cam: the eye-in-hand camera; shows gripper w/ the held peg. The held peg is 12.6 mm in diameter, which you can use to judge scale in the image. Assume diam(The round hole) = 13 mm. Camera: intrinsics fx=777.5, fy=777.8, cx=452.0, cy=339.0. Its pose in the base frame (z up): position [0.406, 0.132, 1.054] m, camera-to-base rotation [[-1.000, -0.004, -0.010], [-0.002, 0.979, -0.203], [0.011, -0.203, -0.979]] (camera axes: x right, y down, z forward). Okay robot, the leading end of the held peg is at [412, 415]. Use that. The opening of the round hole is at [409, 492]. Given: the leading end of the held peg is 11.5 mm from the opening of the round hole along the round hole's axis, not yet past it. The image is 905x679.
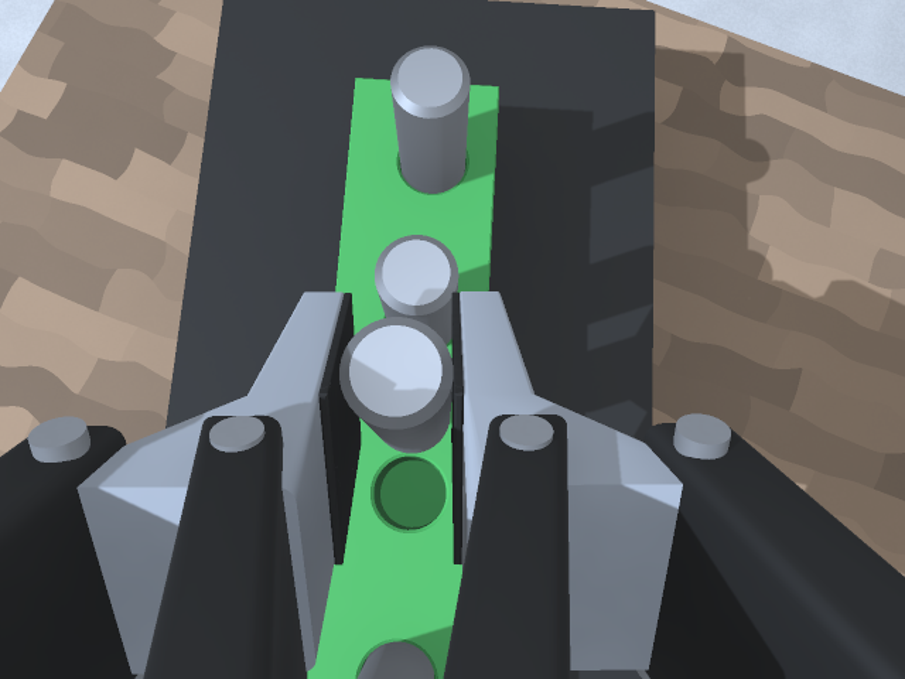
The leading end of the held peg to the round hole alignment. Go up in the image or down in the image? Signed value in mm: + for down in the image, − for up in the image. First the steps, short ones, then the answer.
Tip at [412, 415], round hole at [409, 492]
Gap along the axis ≈ 11.5 mm
Pushed straight in, it lands at [415, 422]
Its miss has a component of 69.9 px up in the image
Scale that way ≈ 5.63 px/mm
Offset = 69.9 / 5.63 = 12.4 mm
Answer: 12.4
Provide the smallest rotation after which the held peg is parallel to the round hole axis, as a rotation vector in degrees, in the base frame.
[0, 0, 0]
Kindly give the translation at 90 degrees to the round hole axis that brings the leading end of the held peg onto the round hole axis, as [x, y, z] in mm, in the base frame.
[0.8, 12.4, 0.0]
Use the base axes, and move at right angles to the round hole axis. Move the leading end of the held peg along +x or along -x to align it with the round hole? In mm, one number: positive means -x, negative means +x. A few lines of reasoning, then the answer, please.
Move right ≈ -0.8 mm, along [-1.00, 0.00, 0.00]
Move down in the image ≈ 12.4 mm, along [0.00, 1.00, 0.00]
x: -0.8 × -1.0 + 12.4 × 0.0 = 0.8 mm
Answer: -0.8
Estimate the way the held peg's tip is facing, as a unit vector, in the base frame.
[0.00, 0.00, -1.00]
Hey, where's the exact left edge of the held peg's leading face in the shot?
[382, 415]
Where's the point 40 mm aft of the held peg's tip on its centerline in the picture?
[398, 379]
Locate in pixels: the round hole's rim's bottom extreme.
[409, 530]
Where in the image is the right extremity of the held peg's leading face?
[442, 415]
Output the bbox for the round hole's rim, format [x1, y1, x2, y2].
[373, 455, 446, 530]
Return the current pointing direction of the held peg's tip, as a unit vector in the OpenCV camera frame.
[-0.01, 0.20, 0.98]
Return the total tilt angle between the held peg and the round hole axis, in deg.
0°
